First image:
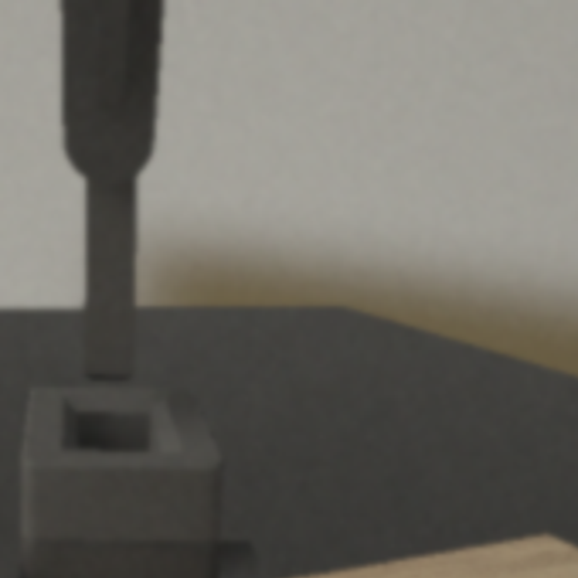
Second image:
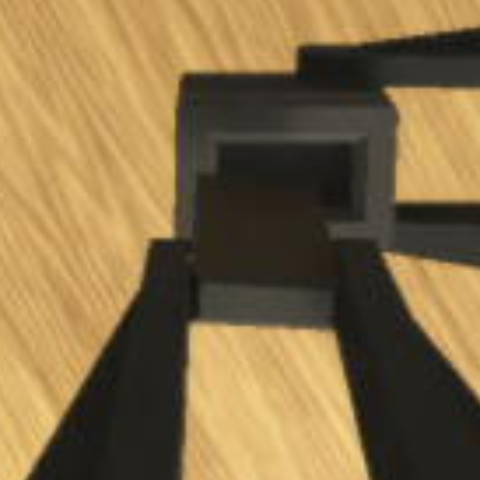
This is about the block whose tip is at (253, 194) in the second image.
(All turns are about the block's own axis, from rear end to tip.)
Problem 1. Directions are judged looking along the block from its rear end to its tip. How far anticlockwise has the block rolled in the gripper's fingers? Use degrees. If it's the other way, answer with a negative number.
-4
